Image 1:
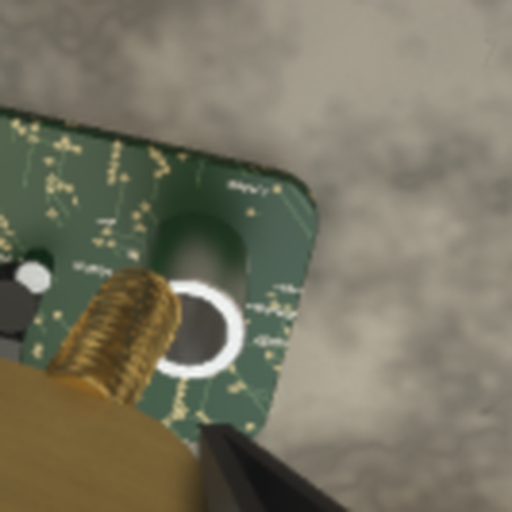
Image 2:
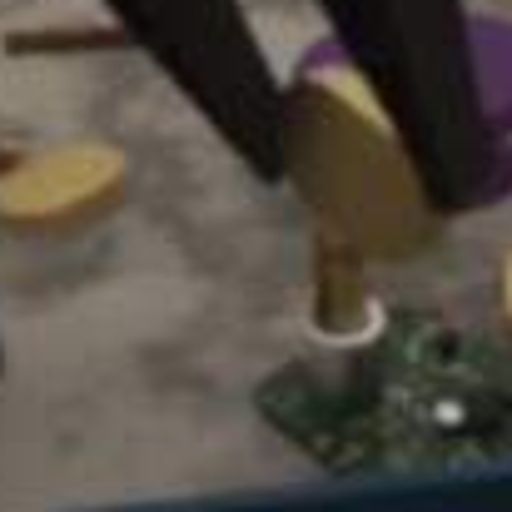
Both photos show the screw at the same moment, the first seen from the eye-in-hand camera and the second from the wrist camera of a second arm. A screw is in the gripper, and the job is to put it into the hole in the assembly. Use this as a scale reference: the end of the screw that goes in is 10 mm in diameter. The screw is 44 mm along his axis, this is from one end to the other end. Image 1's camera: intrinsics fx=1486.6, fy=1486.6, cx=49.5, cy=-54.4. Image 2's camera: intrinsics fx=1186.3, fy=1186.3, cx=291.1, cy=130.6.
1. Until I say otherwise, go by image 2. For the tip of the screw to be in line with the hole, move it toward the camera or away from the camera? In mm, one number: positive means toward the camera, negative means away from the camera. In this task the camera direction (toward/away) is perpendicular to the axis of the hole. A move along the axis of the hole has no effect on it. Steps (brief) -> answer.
Image 2: tip at (335, 318), hole at (344, 319)
Image 1: tip at (142, 303), hole at (186, 330)
Let g be the gap along the axis, d the offset away from image 2's camera, and s the offset to the right in image 2
s ≈ -1.5 mm
In image 2 it looks 0.1 mm out along the axis: 0.8 g + 0.6 d = 0.1
In image 1 it looks -5.3 mm across the axis (right is positive): 0.73 d - 0.68 s = -5.3
Solving: g = 6.6 mm, d = -8.7 mm
Answer: -8.7
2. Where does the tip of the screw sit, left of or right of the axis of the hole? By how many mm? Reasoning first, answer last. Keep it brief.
Tip at (335, 318), hole at (344, 319)
Gap along the axis ≈ 6.8 mm
Pushed straight in, it lands at (337, 351)
Its miss has a component of 9.0 px left
Scale that way ≈ 5.87 px/mm
Offset = 9.0 / 5.87 = 1.5 mm
Answer: left, 1.5 mm
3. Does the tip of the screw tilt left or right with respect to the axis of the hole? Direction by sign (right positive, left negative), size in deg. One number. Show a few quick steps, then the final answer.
Tip at (335, 318)
30 mm back along its center line: (357, 177)
If it were straight, that would be at (322, 160)
The difference has a component of 34.0 px right
At about 6.62 px/mm, that's 34.0 / 6.62 = 5.1 mm
Its back end leans asin(5.1 / 30) = 10° that way, so its tip points left
Answer: -10
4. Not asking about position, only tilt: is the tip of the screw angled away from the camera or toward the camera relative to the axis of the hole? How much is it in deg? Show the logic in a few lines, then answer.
If it were straight, the screw would be seen about 53° from end-on
It's seen about 45° from end-on
Its back end leans 53 - 45 = 8° toward the camera, so its tip points away from the camera
Answer: away, 8°
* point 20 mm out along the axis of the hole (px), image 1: (172, 436)
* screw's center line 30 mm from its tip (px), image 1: (40, 467)
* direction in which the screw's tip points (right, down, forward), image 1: [0.38, -0.31, 0.87]
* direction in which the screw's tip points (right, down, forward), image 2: [-0.09, 0.80, 0.59]
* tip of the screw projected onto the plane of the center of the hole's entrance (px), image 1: (147, 272)
